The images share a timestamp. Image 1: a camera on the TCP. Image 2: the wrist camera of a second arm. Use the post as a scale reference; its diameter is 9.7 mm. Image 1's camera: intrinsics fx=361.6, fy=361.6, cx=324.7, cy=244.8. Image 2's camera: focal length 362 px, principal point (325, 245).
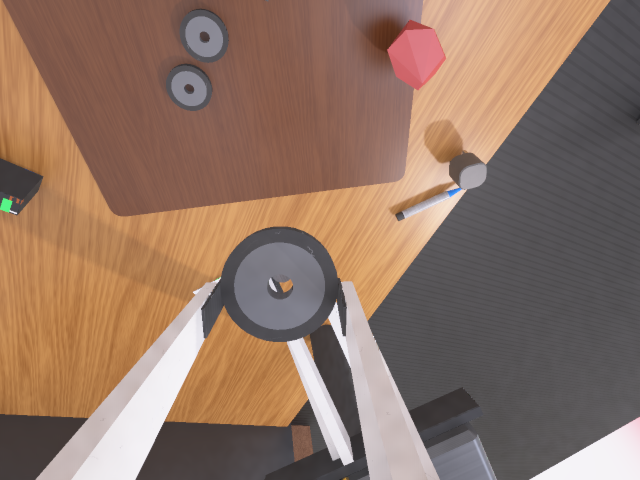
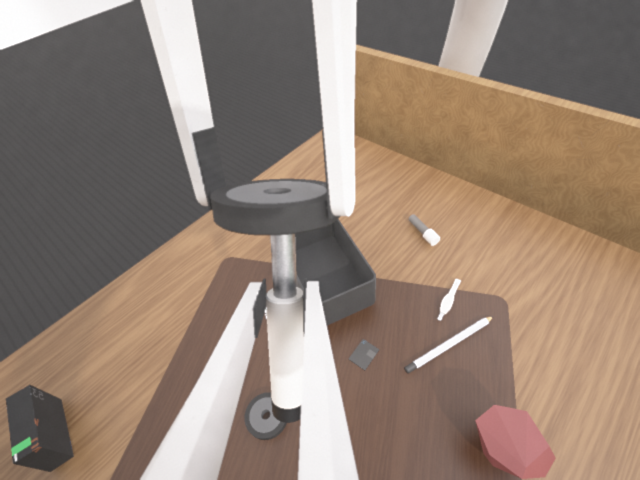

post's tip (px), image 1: (282, 272)
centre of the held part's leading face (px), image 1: (281, 280)
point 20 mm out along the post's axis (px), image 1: (279, 282)
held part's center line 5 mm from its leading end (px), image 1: (280, 284)
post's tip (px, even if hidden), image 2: (282, 230)
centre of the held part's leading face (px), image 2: (278, 215)
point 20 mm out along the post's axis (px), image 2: (280, 179)
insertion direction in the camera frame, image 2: [0.00, 0.94, 0.33]
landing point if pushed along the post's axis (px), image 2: (279, 232)
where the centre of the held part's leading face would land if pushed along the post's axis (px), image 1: (281, 277)
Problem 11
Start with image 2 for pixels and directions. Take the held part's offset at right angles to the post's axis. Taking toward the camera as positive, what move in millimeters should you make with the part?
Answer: -2.1 mm
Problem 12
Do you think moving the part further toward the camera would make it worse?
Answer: Yes
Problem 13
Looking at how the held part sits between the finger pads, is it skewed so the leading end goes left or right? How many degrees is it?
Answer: left, 2°
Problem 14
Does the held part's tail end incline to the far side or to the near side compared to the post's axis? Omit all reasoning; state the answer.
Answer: near side
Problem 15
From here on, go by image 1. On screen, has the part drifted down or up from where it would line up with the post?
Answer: Down
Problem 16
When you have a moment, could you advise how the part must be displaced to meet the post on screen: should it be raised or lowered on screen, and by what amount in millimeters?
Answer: Raised, 2.4 mm
